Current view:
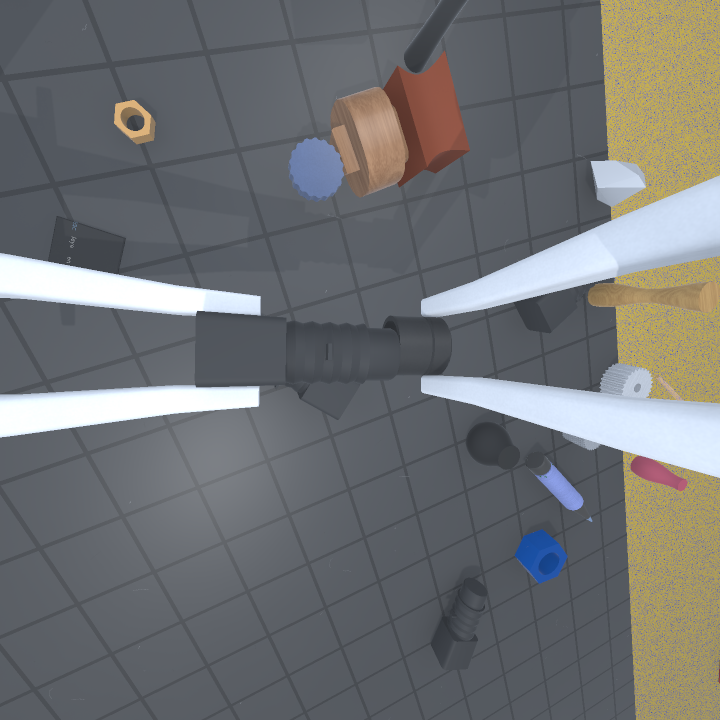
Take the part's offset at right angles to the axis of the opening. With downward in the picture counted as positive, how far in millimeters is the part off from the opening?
+4 mm
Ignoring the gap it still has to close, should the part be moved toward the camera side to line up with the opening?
No
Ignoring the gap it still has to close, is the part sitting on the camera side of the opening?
Yes
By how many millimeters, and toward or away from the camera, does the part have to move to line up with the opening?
4 mm away from the camera.
